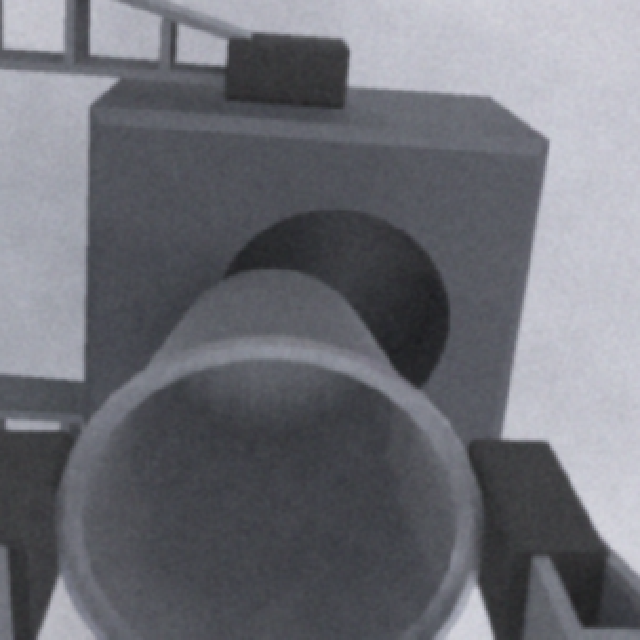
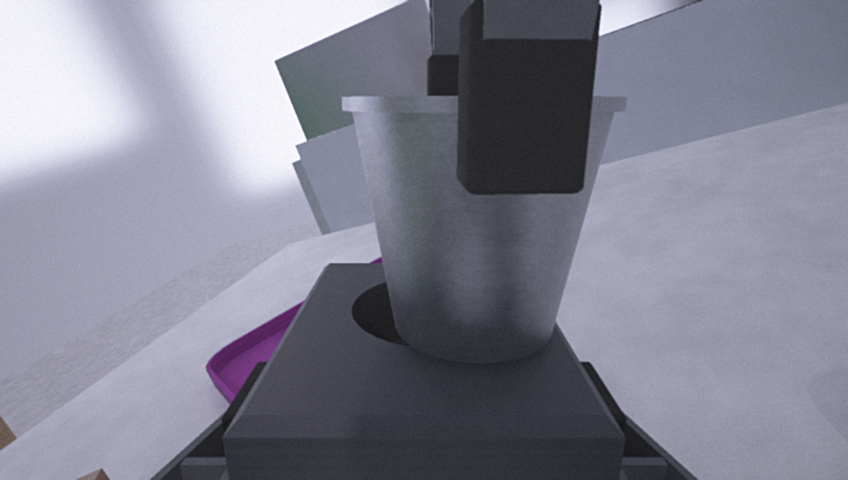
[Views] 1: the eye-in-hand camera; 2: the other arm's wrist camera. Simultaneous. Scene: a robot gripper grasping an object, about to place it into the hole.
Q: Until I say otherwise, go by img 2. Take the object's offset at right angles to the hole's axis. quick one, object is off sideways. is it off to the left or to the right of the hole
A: to the right
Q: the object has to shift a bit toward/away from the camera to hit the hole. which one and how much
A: away, 7.9 mm
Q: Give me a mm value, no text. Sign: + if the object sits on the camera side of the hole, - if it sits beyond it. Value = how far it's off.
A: 7.9
